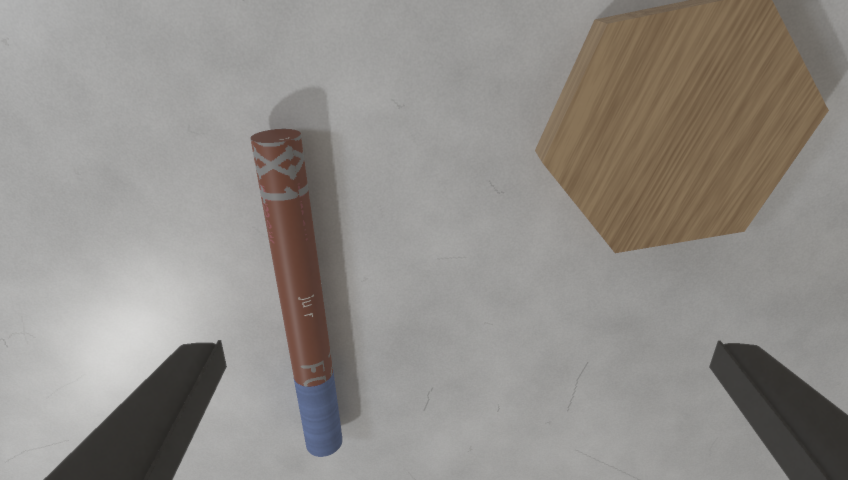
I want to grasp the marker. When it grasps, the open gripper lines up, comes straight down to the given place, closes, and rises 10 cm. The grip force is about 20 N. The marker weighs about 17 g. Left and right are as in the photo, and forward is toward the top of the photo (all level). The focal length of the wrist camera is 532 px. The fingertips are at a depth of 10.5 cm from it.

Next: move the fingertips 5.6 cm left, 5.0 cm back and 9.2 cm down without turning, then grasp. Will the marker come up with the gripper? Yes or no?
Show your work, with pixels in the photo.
Open fingertips: (178, 301) and (425, 301)
Their height above the table: 0.2 cm
Way in: clear.
The fingers overlap it by 1.4 cm from their tips.
Width at the pads: 1.5 cm
Once gripped, the pads press on it head-on.
Weight: about 17 g
Center of mass: (304, 313), 0.2 cm horizontally from the middle of where it's gripped
The pads can hold that.
Answer: Yes

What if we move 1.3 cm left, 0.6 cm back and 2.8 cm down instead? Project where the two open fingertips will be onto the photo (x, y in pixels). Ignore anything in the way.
(210, 299) and (599, 300)

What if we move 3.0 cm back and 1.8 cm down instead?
(268, 402) and (649, 402)

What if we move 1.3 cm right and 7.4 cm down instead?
(341, 202) and (642, 203)

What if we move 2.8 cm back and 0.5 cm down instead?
(252, 433) and (673, 433)
